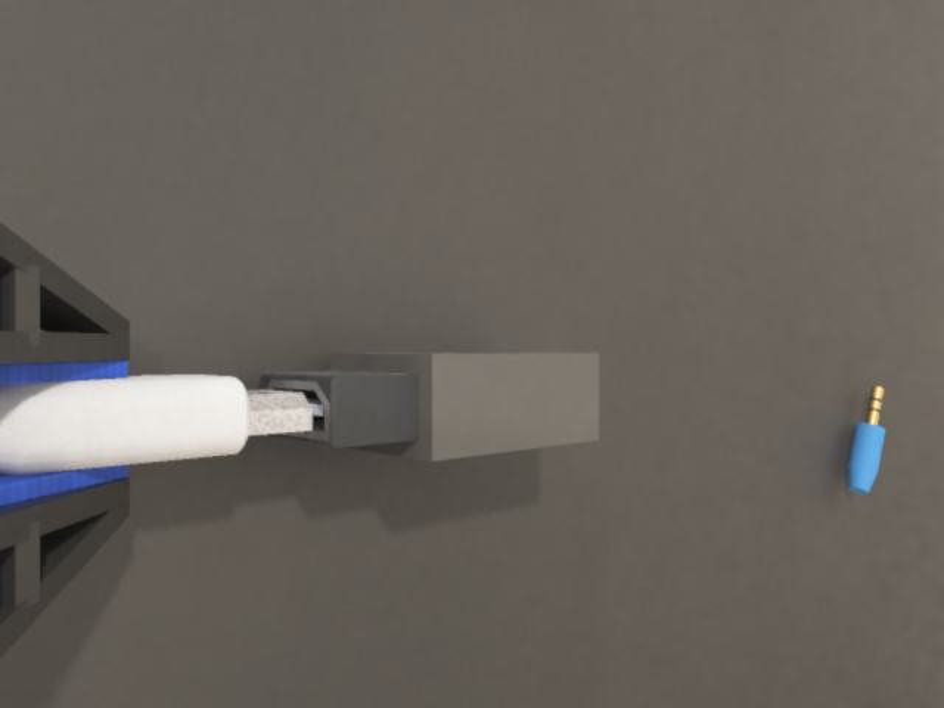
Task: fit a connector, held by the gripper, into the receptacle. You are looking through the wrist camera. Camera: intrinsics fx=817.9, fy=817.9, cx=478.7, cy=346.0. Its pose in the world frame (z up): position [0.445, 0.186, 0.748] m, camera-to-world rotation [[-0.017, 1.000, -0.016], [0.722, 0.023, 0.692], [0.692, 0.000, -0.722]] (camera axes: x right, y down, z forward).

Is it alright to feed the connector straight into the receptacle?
Yes. It's lined up and straight, so guide it straight in.
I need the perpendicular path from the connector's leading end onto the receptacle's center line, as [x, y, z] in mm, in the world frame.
[0.0, 0.0, 0.0]
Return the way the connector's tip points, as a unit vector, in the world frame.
[-0.02, 1.00, 0.00]
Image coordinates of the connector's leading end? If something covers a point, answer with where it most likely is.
[283, 408]
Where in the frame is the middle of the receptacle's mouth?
[293, 408]
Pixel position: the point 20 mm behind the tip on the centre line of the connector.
[123, 418]
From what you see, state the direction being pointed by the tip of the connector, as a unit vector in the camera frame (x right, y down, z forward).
[0.72, 0.00, 0.69]
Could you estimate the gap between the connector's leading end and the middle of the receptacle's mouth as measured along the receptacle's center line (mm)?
1.5
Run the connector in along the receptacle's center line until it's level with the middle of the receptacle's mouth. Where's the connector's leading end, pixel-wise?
[293, 408]
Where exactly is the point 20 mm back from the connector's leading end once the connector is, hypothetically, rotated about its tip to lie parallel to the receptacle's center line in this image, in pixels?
[123, 418]
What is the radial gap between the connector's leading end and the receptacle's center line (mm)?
0.0
